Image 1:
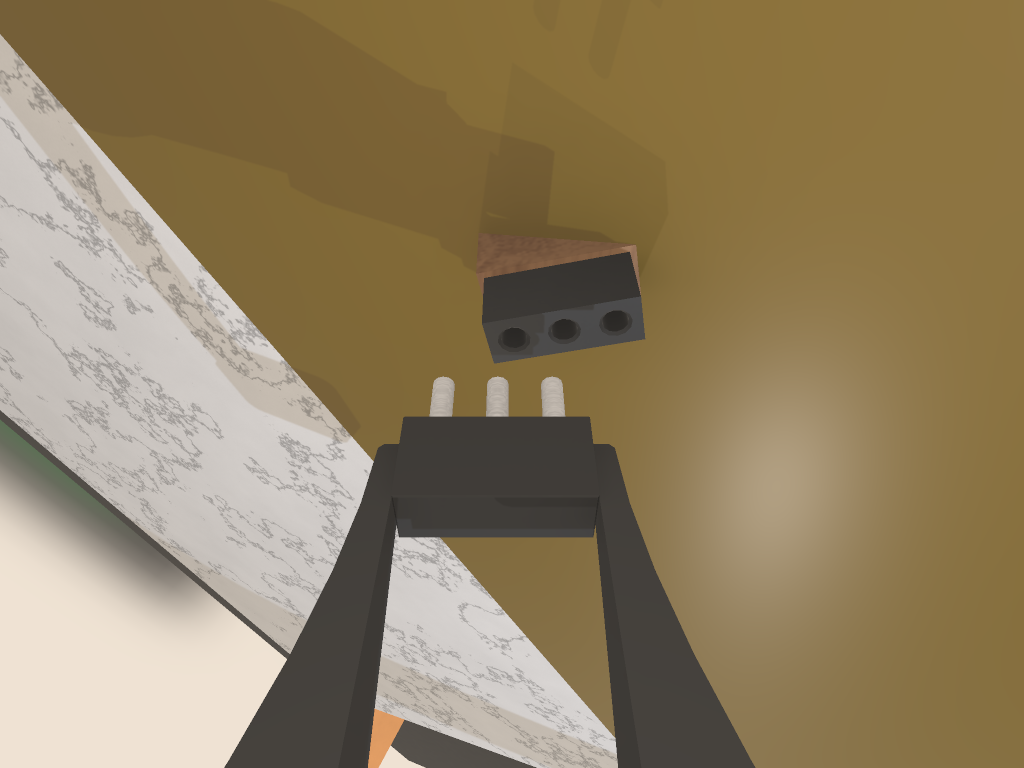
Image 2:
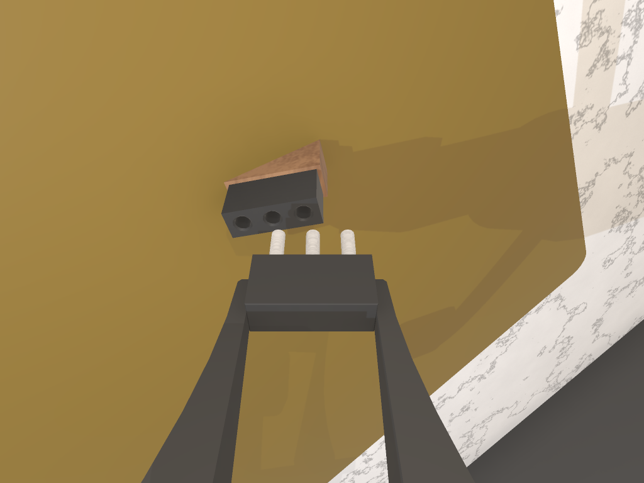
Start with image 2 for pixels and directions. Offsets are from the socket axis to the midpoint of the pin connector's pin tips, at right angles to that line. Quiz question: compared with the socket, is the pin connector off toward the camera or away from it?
Toward it

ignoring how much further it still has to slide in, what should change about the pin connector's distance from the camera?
make it farther

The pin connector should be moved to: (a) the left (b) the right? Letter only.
a

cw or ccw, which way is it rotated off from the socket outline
cw

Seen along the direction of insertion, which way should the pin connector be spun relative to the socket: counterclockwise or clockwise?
It should be spun counterclockwise.

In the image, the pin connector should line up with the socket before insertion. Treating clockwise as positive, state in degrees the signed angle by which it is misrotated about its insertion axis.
+12°
